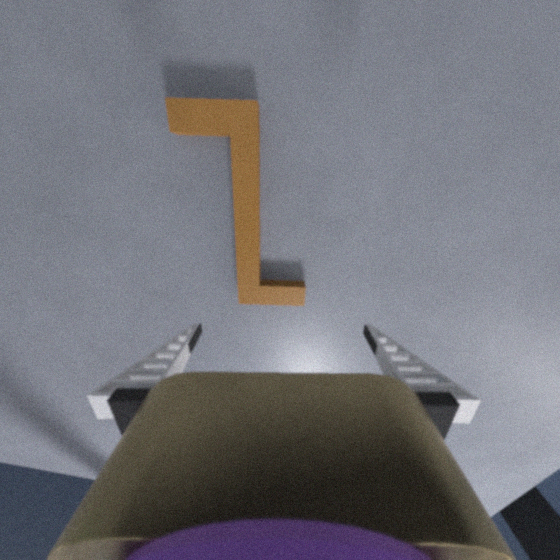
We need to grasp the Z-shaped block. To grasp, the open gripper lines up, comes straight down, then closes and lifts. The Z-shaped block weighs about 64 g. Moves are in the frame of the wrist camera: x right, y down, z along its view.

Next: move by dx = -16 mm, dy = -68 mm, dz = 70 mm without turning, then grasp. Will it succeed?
Yes

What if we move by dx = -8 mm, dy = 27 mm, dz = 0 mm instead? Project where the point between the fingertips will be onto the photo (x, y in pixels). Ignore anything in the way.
(268, 374)

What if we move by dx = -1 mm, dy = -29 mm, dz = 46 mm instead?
(280, 277)

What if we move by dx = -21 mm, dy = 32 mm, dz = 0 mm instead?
(246, 384)

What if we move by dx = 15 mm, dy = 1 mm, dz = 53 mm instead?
(300, 316)
